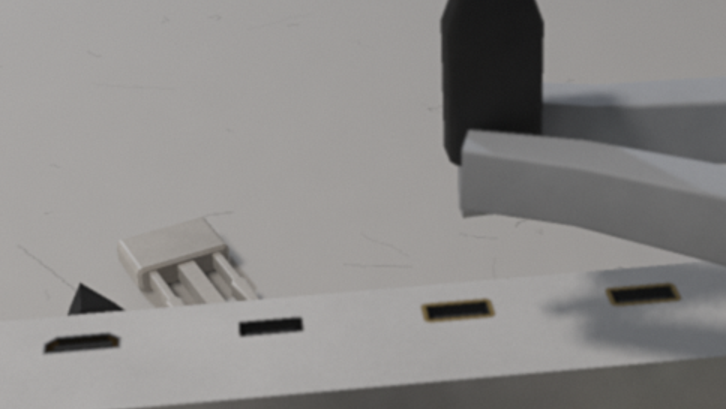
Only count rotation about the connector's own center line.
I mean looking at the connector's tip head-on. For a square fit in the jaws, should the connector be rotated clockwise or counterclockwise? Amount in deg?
21° counterclockwise
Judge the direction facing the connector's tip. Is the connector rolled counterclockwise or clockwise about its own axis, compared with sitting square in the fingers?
Clockwise
